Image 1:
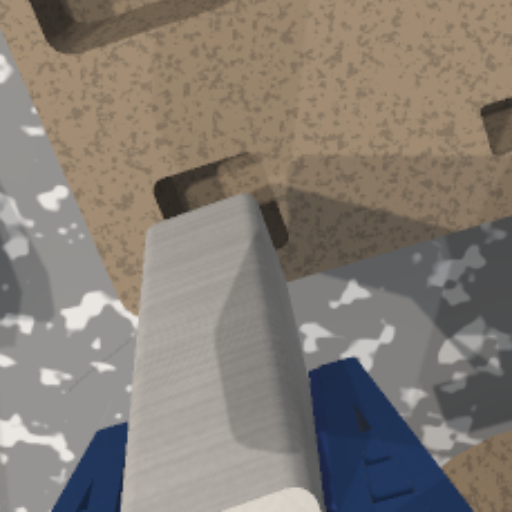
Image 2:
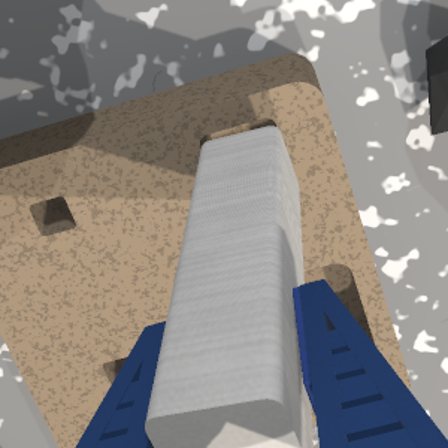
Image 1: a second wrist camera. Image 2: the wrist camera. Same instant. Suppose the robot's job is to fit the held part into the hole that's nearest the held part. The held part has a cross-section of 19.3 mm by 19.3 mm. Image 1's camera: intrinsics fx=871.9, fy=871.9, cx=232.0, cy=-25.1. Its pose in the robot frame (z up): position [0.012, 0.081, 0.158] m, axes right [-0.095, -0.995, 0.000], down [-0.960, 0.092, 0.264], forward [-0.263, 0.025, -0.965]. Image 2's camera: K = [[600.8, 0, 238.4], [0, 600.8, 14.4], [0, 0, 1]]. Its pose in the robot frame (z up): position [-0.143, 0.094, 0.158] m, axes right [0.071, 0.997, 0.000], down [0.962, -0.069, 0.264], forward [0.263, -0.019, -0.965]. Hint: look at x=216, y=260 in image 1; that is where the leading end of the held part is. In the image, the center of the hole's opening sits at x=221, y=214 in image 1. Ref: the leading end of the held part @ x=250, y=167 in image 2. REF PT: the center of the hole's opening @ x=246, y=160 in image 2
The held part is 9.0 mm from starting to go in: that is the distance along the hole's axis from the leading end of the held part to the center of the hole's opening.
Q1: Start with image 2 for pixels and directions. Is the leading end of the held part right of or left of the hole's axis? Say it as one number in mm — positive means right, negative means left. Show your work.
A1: Leading end at x=250, y=167, hole at x=246, y=160
Gap along the axis ≈ 9.0 mm
Pushed straight in, it lands at x=249, y=149
Its miss has a component of 3.3 px right
Scale that way ≈ 3.98 px/mm
Offset = 3.3 / 3.98 = 0.8 mm
Answer: 0.8
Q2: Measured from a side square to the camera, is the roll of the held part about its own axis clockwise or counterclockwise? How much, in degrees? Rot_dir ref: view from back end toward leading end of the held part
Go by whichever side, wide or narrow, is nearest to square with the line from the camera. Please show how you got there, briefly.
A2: Across its leading end, its midline runs from x=211, y=176 to x=289, y=158
Square to the camera, that would run from x=209, y=164 to x=291, y=170
So it's rolled about 21° counterclockwise
Answer: 21° counterclockwise
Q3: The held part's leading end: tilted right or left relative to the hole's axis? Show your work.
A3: Leading end at x=250, y=167
50 mm back along its center line: x=237, y=356
If it were straight, that would be at x=256, y=331
The difference has a component of 19.5 px left
At about 6.37 px/mm, that's 19.5 / 6.37 = 3.1 mm
Its back end leans asin(3.1 / 50) = 4° that way, so its leading end points right
Answer: Right
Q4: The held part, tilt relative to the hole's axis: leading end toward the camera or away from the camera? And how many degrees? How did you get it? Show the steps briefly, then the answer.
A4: If it were straight, the held part would be seen about 30° from end-on
It's seen about 36° from end-on
Its back end leans 36 - 30 = 6° away from the camera, so its leading end points toward the camera
Answer: 6° toward
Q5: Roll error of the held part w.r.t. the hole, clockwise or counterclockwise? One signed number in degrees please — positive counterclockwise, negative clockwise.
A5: 0
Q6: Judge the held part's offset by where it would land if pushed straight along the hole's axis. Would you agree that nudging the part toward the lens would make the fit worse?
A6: Yes
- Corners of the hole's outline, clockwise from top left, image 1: x=148, y=182, x=256, y=148, x=292, y=245, x=187, y=276
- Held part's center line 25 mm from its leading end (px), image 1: x=223, y=347
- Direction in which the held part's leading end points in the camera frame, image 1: [-0.06, -0.16, 0.99]
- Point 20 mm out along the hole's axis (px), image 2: x=248, y=206
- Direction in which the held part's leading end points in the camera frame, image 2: [0.06, -0.36, 0.93]
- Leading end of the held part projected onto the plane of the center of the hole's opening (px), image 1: x=217, y=230
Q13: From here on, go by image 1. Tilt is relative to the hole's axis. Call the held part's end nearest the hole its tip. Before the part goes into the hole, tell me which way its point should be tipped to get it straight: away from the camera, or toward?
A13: Toward
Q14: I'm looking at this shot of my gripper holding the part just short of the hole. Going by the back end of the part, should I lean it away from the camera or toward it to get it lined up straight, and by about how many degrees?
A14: Away from the camera, 6°
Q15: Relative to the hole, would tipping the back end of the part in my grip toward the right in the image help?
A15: No
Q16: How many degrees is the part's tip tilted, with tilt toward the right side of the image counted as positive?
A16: -3°
